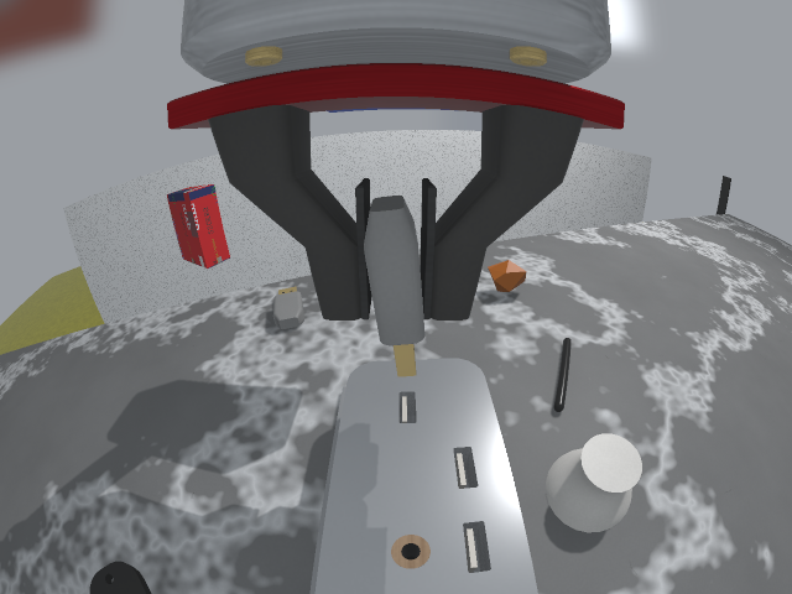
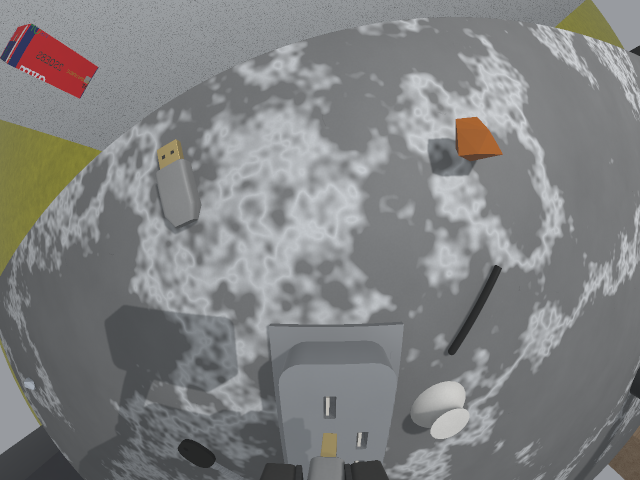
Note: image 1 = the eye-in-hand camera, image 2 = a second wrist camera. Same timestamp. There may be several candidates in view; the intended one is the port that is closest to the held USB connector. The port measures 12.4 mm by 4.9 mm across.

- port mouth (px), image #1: [407, 406]
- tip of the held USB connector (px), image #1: [406, 360]
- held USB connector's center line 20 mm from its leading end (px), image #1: [398, 292]
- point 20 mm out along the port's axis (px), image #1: [405, 355]
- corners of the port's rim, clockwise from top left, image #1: [399, 392], [415, 391], [416, 422], [399, 423]
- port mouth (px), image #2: [329, 408]
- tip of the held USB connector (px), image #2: [330, 443]
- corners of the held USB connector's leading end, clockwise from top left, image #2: [323, 432], [337, 432], [336, 453], [323, 452]
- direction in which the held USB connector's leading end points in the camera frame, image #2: [0.09, -0.08, 0.99]
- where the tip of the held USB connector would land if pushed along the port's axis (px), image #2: [330, 409]
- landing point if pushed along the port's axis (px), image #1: [407, 408]
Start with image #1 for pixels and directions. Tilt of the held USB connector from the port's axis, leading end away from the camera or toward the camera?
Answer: away
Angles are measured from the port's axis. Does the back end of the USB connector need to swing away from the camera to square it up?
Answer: Yes
